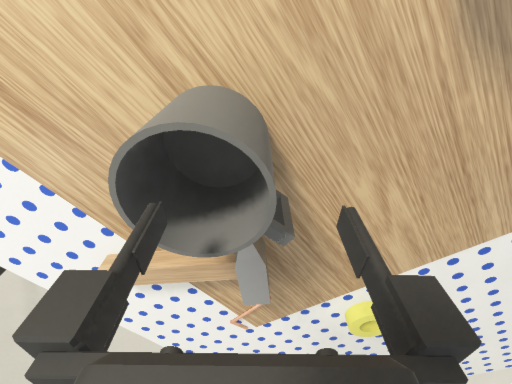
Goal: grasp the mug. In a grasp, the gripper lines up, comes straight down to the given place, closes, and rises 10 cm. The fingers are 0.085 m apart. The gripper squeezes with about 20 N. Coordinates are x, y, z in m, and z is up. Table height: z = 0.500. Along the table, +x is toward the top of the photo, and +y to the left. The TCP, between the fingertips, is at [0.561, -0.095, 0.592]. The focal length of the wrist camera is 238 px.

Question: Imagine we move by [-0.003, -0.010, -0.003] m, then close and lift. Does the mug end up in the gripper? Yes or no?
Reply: No
